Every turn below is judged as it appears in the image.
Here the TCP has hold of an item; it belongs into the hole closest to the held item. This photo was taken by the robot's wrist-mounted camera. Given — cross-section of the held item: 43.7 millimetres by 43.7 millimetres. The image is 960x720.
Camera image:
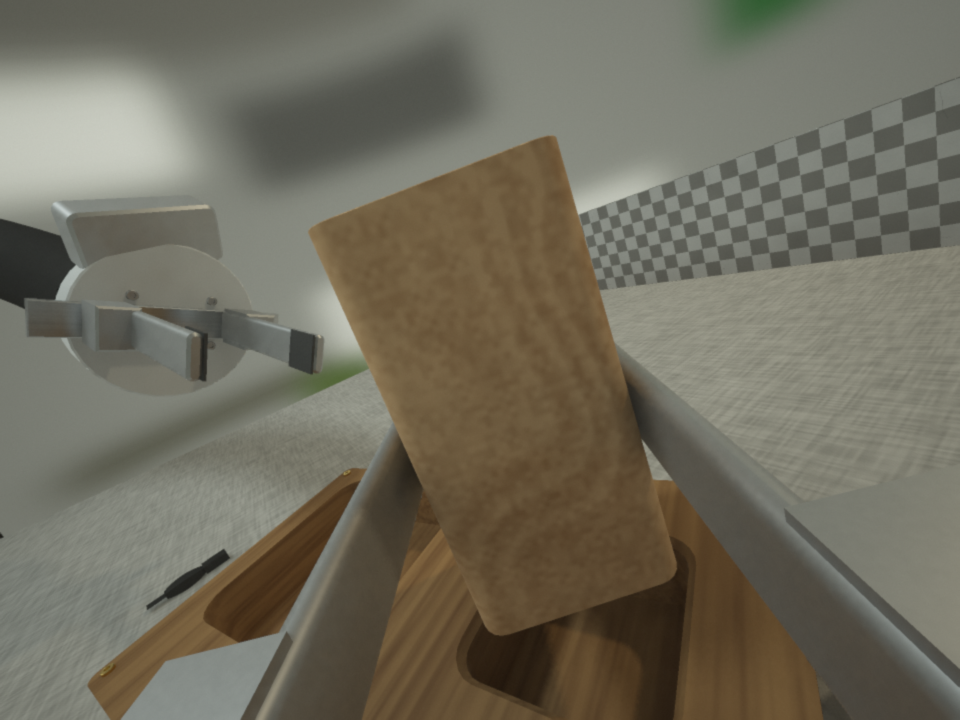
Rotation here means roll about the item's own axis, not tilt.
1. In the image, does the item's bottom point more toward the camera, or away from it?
away
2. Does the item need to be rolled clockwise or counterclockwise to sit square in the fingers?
clockwise
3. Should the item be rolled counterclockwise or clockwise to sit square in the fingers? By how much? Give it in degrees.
5° clockwise
